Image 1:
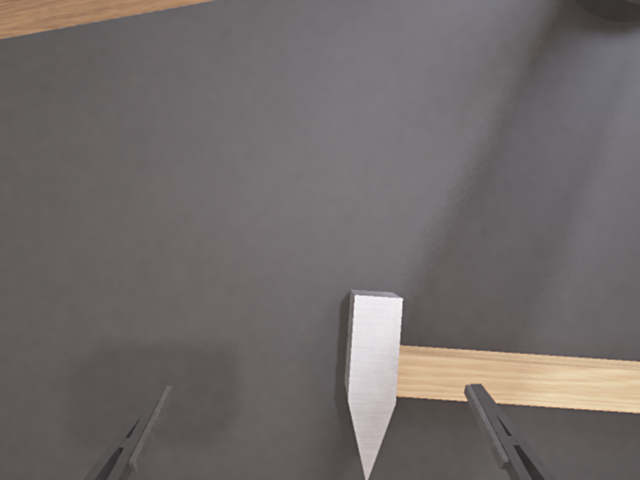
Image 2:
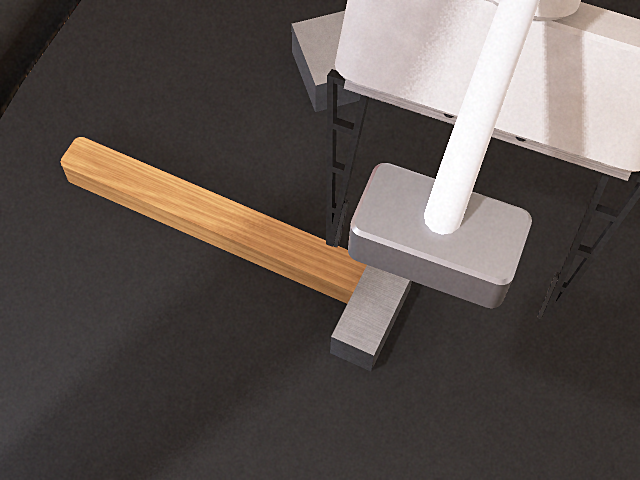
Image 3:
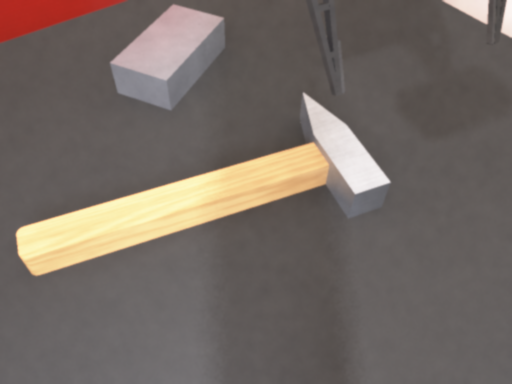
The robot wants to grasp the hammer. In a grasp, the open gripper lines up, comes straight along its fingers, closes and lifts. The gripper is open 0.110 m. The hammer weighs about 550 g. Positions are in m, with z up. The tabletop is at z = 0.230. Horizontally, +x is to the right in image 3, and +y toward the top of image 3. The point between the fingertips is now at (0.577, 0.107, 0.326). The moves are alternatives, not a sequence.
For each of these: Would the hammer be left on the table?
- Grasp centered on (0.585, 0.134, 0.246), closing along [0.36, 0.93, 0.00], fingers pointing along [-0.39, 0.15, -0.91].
Yes.
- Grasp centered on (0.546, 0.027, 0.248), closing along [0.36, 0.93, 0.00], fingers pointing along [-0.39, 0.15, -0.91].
Yes.
